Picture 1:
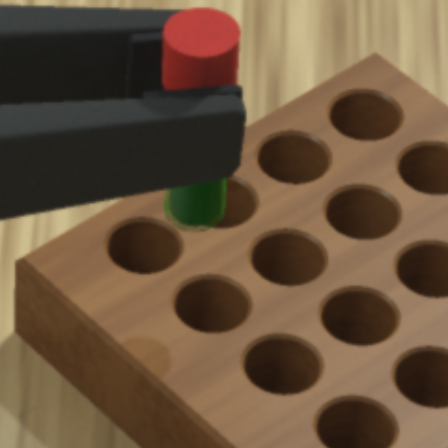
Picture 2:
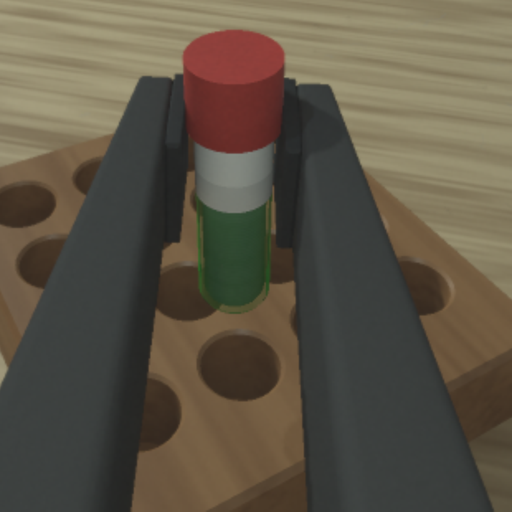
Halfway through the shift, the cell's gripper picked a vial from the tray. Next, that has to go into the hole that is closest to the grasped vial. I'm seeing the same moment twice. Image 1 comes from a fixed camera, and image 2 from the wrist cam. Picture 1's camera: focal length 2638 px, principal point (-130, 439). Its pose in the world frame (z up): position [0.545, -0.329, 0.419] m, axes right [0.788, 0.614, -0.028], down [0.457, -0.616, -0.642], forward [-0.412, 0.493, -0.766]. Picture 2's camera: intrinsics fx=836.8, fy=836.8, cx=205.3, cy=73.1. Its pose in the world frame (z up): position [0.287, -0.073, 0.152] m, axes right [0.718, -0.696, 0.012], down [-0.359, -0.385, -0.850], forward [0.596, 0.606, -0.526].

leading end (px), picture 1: (194, 213)
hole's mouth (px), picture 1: (211, 303)
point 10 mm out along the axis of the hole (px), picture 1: (215, 269)
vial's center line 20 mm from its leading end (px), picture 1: (197, 137)
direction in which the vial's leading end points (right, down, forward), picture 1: [0.06, 0.66, 0.75]
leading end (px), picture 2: (234, 288)
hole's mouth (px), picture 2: (240, 363)
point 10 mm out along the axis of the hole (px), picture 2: (242, 327)
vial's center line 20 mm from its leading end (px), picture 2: (234, 199)
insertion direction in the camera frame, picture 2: [-0.01, 0.85, 0.53]
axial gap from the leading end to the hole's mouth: 24.6 mm
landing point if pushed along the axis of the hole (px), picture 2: (230, 385)
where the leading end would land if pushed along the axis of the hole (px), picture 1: (186, 298)
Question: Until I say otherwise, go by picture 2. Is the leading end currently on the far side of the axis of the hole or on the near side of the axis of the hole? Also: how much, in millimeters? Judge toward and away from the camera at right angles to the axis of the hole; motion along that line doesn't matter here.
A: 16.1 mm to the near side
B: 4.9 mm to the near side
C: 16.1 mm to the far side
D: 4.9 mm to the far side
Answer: B
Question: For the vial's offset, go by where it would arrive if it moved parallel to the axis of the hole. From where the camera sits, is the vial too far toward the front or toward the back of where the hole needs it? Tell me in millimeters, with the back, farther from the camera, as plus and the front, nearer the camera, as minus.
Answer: -4.9 mm
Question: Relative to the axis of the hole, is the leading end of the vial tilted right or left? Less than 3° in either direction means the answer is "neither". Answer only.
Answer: neither
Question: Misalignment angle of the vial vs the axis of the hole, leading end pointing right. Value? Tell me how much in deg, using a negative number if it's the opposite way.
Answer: +2
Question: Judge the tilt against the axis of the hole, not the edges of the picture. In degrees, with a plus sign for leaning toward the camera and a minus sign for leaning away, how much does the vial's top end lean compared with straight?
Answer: +2°
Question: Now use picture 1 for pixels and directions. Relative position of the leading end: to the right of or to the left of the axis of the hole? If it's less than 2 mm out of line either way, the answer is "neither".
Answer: left
